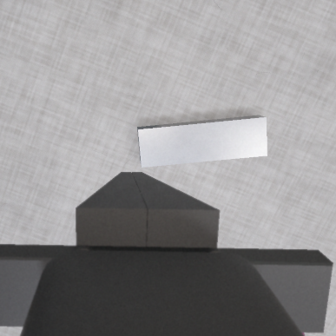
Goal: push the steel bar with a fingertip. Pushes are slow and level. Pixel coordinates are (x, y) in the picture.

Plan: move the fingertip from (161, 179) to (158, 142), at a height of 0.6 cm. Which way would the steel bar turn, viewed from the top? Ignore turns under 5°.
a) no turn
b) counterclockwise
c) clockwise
c
